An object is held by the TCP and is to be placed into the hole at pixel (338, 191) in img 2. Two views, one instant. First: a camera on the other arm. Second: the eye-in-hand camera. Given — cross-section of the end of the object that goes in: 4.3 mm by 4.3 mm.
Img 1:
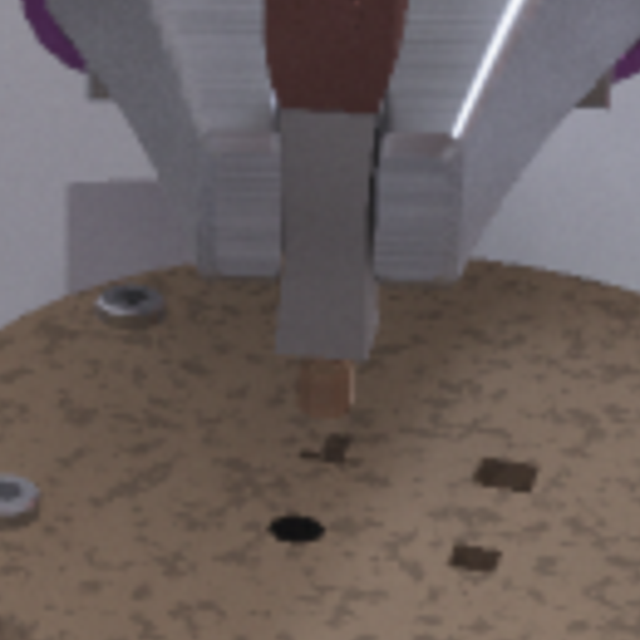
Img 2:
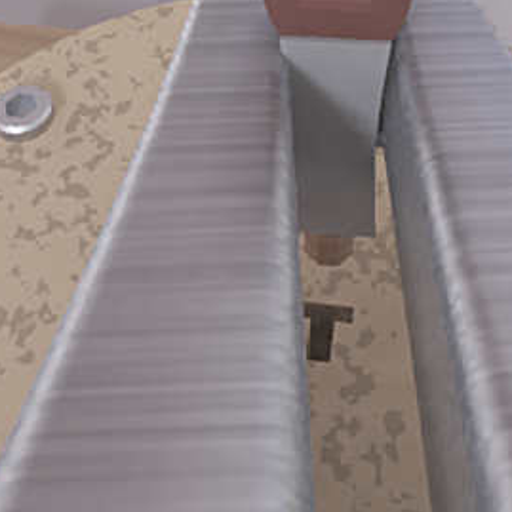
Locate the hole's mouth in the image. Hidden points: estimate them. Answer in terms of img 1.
(296, 529)
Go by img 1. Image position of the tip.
(324, 407)
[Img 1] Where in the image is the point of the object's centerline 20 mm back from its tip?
(331, 198)
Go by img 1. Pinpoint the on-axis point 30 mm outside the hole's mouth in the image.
(314, 206)
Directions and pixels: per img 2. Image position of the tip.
(328, 245)
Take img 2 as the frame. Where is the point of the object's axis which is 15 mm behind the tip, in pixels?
(332, 135)
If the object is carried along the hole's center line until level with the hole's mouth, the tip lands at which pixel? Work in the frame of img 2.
(329, 285)
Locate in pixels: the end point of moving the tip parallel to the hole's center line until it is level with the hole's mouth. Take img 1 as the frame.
(320, 472)
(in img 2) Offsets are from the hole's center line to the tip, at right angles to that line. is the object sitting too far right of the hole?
no
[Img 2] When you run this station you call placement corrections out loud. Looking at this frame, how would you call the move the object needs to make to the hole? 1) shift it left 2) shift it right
2
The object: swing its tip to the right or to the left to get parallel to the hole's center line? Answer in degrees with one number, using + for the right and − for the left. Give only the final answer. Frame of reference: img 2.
1
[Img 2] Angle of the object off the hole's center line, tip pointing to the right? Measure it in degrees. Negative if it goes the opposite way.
-1
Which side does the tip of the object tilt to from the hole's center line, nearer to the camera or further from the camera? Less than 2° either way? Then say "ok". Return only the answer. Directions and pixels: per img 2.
ok
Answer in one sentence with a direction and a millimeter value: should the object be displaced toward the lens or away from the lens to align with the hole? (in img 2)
It should be displaced 10.2 mm away from the lens.
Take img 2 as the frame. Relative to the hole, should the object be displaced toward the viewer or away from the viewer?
Away from the viewer
